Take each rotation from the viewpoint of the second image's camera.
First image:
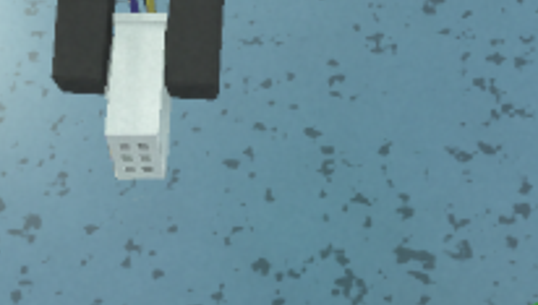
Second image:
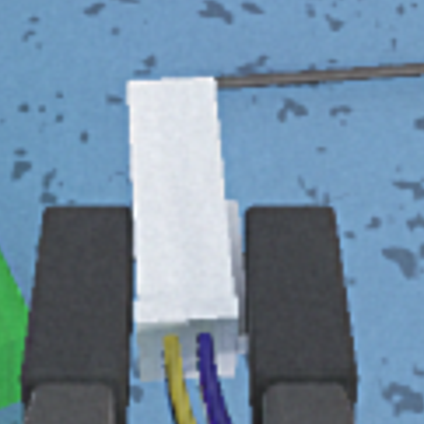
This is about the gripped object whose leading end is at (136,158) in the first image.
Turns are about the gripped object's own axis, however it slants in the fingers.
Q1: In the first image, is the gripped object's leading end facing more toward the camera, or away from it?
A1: Toward
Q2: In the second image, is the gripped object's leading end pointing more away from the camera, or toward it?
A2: Away
